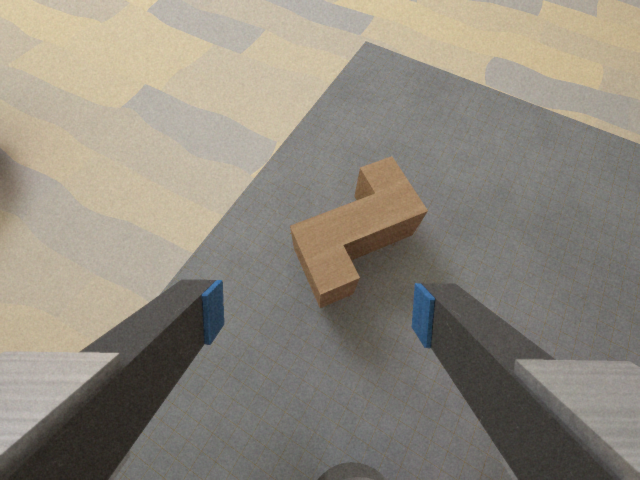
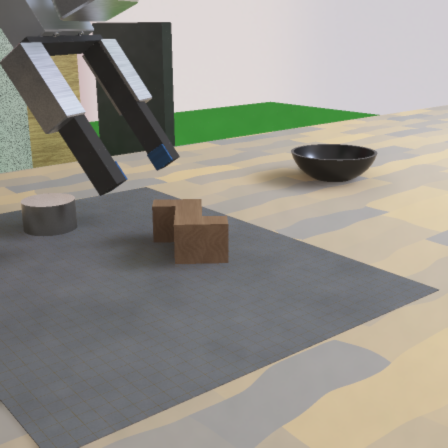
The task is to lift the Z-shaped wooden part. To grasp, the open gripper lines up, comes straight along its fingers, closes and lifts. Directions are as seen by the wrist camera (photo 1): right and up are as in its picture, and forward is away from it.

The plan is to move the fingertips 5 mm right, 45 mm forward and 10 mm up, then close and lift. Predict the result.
It's held firmly, and lifts cleanly.

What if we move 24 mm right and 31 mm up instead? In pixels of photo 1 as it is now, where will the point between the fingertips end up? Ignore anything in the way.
[379, 225]

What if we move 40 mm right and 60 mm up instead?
[419, 152]

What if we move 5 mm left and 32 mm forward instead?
[308, 290]

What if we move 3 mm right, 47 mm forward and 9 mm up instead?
[323, 269]
